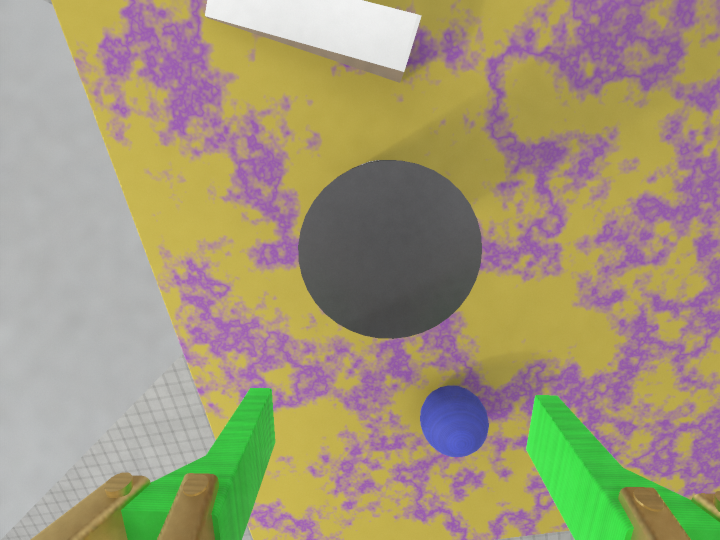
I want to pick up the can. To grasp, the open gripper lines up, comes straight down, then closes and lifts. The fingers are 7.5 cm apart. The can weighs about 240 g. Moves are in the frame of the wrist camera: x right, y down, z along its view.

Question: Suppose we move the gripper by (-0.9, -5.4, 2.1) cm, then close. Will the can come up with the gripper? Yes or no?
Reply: Yes

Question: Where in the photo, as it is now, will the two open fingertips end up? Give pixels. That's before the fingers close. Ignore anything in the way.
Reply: (262, 239) and (477, 242)

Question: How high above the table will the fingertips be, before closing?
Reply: 11.1 cm

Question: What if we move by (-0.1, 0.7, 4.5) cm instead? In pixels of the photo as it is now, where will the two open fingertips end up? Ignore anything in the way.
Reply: (297, 391) and (478, 395)

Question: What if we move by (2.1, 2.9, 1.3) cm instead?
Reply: (347, 489) and (576, 496)
